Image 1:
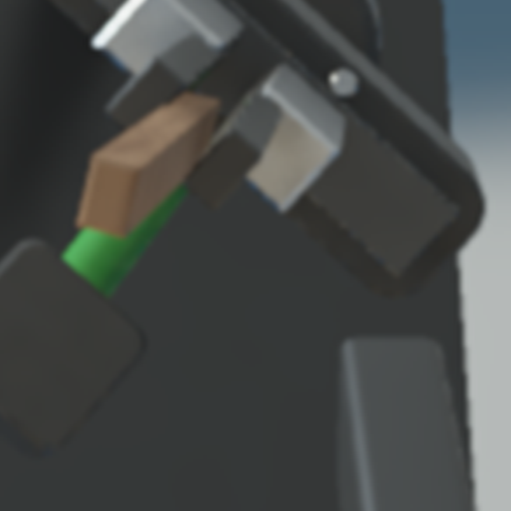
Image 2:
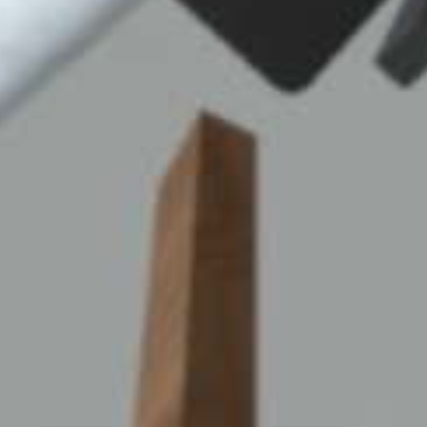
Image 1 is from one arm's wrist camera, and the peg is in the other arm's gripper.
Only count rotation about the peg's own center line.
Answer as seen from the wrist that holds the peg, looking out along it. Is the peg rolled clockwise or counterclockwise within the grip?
clockwise

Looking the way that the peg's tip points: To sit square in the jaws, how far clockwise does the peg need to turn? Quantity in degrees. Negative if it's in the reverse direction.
-29

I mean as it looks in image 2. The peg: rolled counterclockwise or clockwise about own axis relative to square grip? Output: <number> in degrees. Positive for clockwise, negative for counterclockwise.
29

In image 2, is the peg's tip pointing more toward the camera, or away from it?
away
